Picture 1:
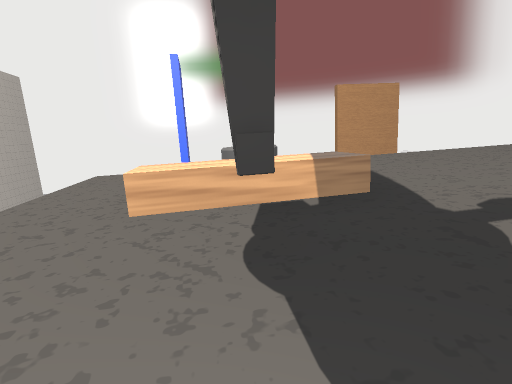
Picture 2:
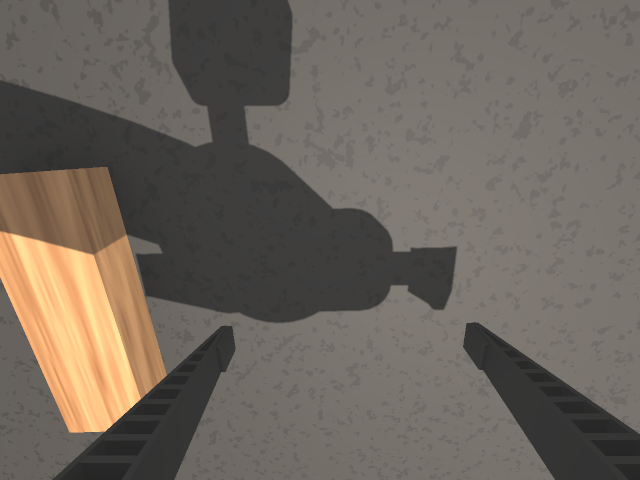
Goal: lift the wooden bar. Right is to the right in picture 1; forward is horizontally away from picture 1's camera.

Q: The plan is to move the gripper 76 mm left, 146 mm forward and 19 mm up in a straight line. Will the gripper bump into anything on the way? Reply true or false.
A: false
